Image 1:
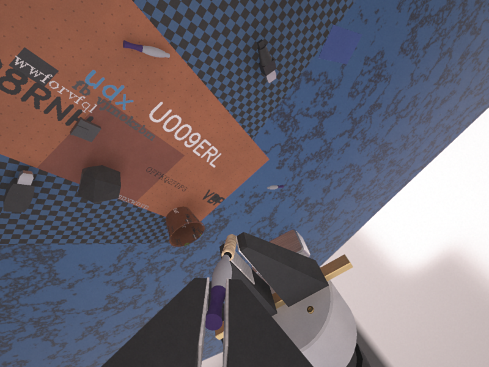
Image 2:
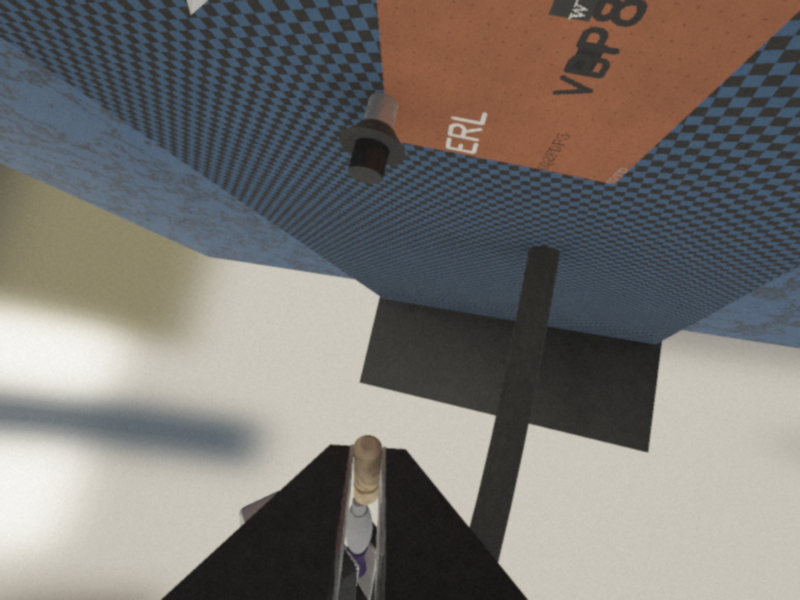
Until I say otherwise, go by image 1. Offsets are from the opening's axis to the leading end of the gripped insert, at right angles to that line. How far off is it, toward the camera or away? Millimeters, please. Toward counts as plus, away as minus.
+3.3 mm
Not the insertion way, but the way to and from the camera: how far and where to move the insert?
3.3 mm farther from the camera
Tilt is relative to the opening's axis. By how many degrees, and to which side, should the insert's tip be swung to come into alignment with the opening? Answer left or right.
2 degrees, right
